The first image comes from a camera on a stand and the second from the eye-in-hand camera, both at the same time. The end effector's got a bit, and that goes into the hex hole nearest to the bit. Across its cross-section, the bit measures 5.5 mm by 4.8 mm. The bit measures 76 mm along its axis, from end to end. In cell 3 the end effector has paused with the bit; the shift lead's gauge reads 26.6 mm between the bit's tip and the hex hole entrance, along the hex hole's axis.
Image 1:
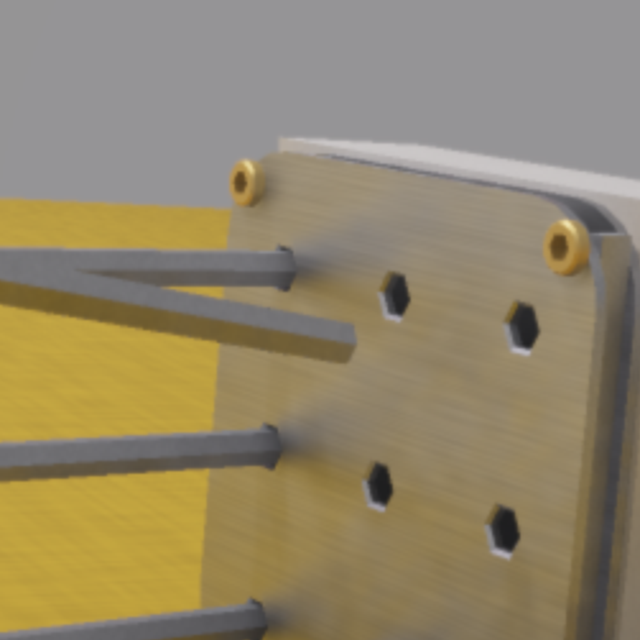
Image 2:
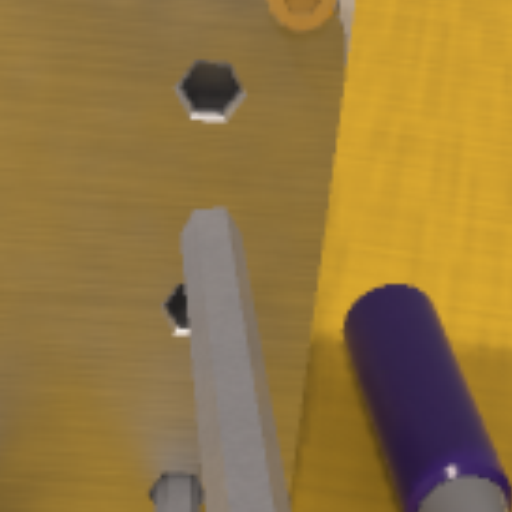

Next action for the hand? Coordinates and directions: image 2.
Tilt the bit's back end 2° left and 9° away from the camera, pivoting on its tip. Twist it 6° clockwise, as seen from its back end. Shift the bit 1.5 mm toward the camera. Then guide it straight in.
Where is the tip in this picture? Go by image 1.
(345, 343)
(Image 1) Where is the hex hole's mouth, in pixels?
(521, 327)
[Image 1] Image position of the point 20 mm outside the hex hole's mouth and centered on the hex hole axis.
(392, 329)
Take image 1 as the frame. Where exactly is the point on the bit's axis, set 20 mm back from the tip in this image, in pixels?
(203, 317)
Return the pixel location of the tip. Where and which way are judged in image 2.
(210, 232)
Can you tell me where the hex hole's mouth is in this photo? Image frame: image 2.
(210, 91)
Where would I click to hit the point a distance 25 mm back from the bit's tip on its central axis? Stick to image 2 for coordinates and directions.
(225, 340)
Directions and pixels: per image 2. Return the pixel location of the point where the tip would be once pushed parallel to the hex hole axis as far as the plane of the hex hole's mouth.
(208, 105)
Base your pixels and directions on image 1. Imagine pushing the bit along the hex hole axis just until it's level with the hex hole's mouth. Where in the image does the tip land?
(519, 339)
